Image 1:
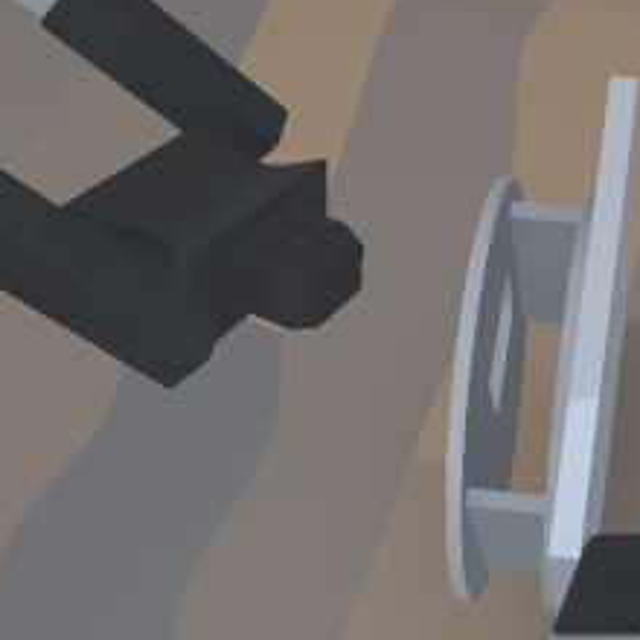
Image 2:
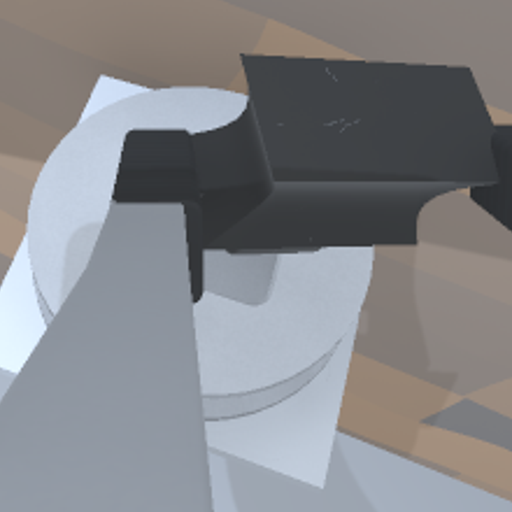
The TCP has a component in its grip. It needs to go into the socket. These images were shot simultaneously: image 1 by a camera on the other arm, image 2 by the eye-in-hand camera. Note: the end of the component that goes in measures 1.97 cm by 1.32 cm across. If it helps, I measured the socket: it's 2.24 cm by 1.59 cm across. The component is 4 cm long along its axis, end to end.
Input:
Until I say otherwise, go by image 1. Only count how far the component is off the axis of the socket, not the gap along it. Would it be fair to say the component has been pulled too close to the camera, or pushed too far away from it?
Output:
pulled
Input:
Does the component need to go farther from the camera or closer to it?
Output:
Farther from the camera, by 3 mm.
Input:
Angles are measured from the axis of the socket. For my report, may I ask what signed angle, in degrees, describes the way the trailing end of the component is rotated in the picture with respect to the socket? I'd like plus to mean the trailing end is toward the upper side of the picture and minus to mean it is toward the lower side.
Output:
+15.1°
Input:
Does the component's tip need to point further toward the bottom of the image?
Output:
No
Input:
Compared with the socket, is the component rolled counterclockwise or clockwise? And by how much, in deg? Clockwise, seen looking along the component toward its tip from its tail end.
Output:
Counterclockwise, 29.6°
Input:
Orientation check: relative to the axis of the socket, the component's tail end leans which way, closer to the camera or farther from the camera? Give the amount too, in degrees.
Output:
Farther, 10.6°
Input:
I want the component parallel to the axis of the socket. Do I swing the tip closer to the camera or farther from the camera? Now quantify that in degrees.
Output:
Farther, 10.6°
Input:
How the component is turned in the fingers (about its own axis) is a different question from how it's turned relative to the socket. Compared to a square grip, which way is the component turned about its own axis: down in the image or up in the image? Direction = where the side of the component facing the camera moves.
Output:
Up
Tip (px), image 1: (339, 285)
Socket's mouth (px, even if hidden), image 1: (488, 343)
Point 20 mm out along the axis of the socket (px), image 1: (377, 331)
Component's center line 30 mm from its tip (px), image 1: (193, 226)
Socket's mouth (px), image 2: (221, 256)
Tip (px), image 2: (257, 227)
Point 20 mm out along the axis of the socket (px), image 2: (232, 209)
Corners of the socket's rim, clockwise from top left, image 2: (182, 209), (282, 240), (263, 306), (159, 271)
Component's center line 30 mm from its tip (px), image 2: (345, 150)
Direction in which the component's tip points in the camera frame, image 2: [-0.29, 0.50, 0.81]
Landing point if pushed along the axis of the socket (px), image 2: (239, 288)
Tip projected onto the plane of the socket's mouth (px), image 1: (490, 300)
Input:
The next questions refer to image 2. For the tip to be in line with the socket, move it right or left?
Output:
Left
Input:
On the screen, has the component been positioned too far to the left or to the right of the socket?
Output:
It has been positioned too far to the right.
